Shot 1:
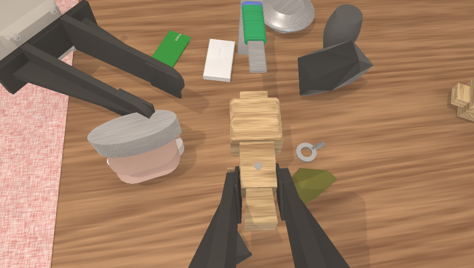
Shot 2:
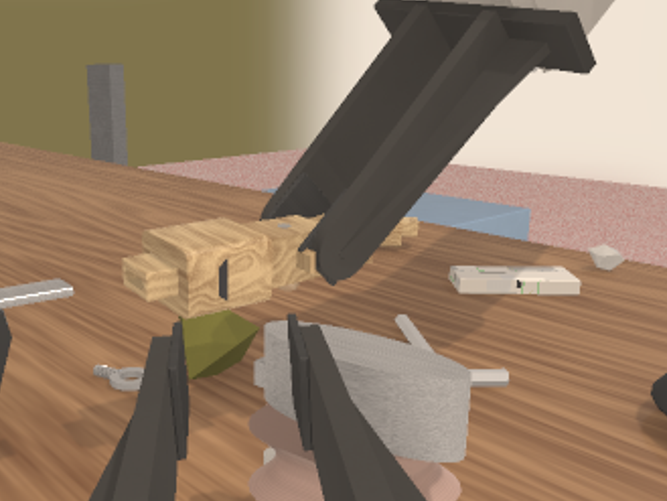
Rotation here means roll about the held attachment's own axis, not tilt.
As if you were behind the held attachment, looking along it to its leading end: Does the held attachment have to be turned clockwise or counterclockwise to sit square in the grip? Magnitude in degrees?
counterclockwise, 4.3°
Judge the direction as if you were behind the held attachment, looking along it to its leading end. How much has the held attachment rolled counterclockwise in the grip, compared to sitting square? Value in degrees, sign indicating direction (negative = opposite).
-4.3
